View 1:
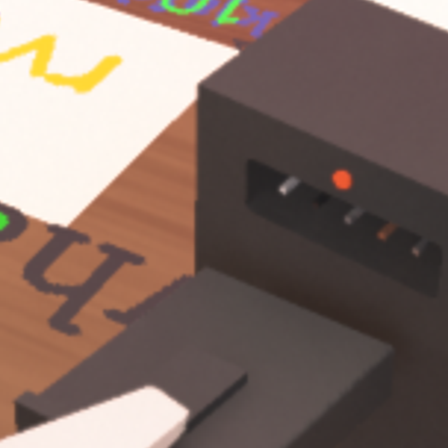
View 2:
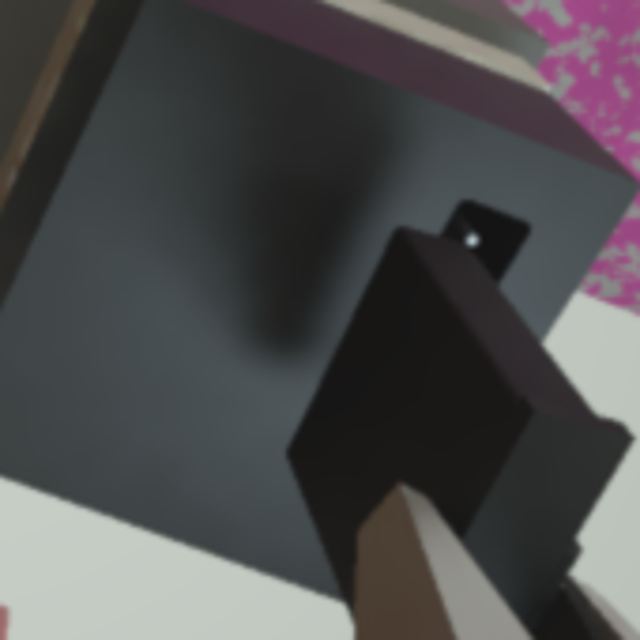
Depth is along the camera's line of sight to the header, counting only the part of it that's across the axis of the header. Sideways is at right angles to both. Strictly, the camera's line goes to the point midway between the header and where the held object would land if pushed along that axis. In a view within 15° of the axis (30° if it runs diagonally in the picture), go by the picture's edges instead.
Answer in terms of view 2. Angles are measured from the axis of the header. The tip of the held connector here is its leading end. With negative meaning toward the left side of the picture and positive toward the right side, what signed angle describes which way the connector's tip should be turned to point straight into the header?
+2°
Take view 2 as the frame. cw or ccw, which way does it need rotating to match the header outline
cw
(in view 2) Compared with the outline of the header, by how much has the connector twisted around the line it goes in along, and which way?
Anticlockwise, 4°.
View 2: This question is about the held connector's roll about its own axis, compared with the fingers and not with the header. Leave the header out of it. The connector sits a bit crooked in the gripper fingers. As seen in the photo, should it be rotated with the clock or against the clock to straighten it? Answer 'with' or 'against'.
with
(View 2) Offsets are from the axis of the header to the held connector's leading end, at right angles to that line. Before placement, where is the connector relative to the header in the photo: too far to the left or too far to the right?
It's too far to the left.
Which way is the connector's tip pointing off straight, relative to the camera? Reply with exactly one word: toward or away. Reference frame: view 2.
toward
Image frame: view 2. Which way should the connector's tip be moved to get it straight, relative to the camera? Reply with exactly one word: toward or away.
away
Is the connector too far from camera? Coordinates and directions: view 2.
No
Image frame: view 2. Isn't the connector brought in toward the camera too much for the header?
Yes
